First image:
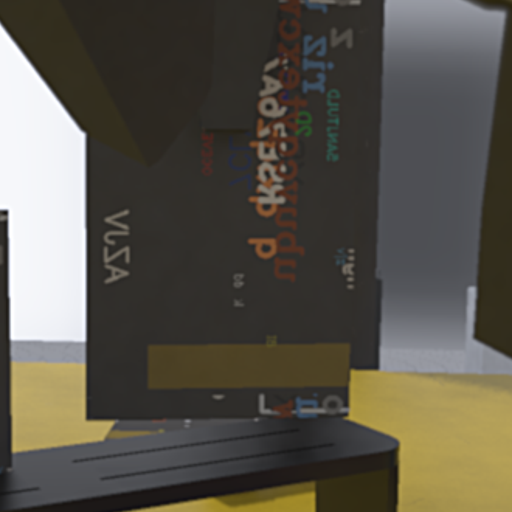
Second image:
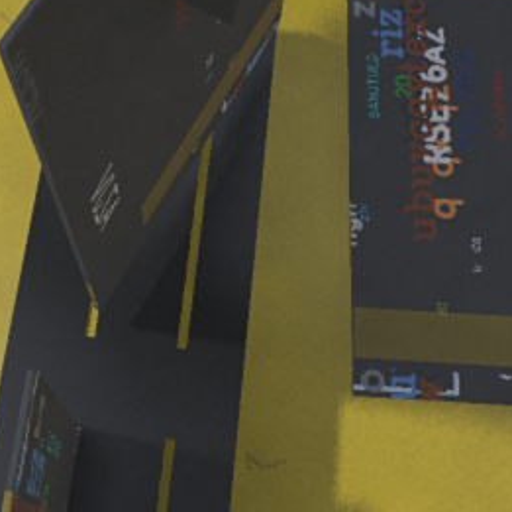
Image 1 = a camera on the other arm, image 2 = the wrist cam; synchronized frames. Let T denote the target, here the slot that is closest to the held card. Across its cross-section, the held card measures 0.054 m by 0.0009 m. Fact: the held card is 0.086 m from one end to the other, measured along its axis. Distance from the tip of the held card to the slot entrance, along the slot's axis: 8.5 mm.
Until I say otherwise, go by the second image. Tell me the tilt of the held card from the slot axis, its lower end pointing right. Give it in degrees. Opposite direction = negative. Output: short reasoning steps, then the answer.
Lower end at (193, 157)
30 mm back along its center line: (193, 76)
If it were straight, that would be at (196, 78)
The difference has a component of 3.6 px left
At about 7.8 px/mm, that's 3.6 / 7.8 = 0.5 mm
Its top leans asin(0.5 / 30) = 1° that way, so its lower end points right
=> +1
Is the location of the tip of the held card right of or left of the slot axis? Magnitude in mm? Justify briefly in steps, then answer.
Lower end at (193, 157), slot at (202, 175)
Gap along the axis ≈ 8.5 mm
Pushed straight in, it lands at (192, 175)
Its miss has a component of 10.4 px left
Scale that way ≈ 6.22 px/mm
Offset = 10.4 / 6.22 = 1.7 mm
=> 1.7 mm left
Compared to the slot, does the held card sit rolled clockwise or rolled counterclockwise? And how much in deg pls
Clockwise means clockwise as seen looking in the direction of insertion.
24° clockwise
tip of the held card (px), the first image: (219, 418)
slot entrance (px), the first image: (223, 460)
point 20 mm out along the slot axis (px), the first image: (225, 365)
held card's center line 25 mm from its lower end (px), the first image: (220, 297)
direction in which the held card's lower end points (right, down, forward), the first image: [-0.02, 0.99, 0.15]
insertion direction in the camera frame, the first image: [-0.02, 0.99, 0.17]
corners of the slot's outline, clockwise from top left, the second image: (216, 29), (224, 30), (186, 342), (177, 341)
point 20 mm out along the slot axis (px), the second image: (206, 130)
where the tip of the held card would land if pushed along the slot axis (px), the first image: (218, 459)
